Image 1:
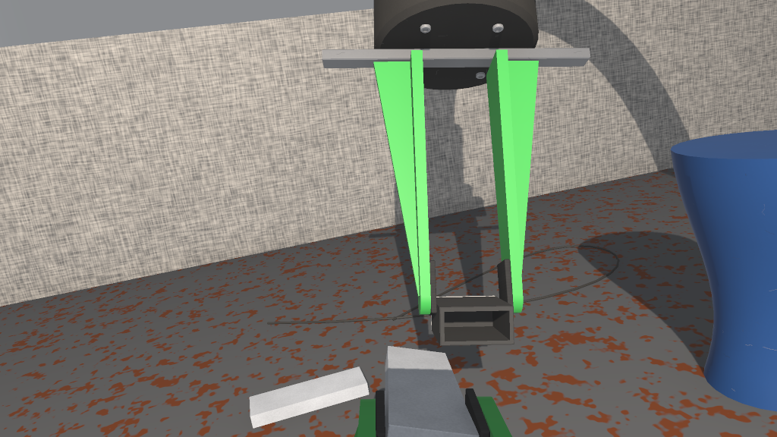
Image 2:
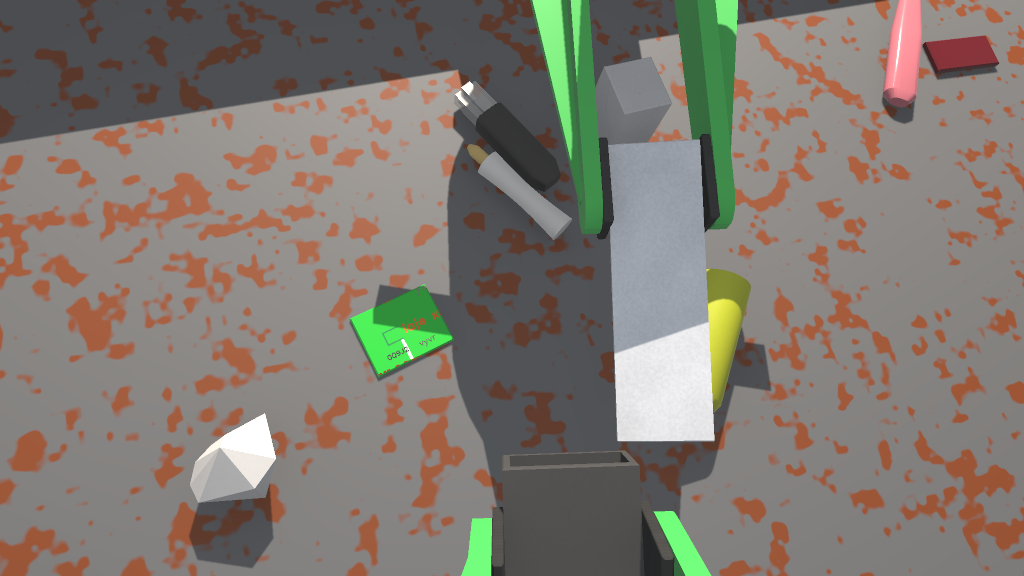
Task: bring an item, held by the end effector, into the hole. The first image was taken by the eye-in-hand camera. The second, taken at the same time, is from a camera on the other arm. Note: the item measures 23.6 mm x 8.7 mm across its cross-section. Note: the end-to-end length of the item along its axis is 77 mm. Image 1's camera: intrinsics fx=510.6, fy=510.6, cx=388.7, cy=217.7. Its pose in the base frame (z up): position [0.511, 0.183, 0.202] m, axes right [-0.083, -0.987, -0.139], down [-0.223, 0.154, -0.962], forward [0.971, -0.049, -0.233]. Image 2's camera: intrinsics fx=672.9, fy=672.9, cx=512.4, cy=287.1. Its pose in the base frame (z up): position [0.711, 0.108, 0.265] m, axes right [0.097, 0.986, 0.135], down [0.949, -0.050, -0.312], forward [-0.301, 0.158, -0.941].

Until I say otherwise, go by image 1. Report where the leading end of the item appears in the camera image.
(415, 359)
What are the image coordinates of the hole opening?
(477, 326)
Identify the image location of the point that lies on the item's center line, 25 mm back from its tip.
(419, 380)
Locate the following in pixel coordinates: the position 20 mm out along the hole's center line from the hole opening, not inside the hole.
(487, 335)
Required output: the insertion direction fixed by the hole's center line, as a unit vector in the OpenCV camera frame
[-0.02, 0.03, 1.00]
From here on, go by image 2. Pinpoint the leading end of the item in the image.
(664, 439)
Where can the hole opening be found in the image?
(567, 458)
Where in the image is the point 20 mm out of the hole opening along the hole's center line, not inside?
(564, 373)
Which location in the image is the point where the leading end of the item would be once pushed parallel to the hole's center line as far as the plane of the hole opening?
(664, 444)
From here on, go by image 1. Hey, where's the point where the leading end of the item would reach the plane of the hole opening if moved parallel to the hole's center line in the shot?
(414, 358)
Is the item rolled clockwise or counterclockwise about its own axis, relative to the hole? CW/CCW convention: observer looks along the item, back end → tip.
Clockwise
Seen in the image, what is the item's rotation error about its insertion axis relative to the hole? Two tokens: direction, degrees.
clockwise 8
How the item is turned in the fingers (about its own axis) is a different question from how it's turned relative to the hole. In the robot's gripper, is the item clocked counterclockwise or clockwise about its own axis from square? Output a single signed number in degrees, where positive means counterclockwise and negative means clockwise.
-8
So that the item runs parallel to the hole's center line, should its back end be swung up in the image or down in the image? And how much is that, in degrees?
3° up
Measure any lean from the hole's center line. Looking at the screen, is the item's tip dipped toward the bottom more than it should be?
No
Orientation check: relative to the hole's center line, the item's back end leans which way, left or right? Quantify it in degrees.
1° left
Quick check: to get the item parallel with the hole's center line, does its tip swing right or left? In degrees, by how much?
1° left
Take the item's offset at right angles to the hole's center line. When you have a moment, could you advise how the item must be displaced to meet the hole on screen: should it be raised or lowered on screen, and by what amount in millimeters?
Raised, 13.4 mm
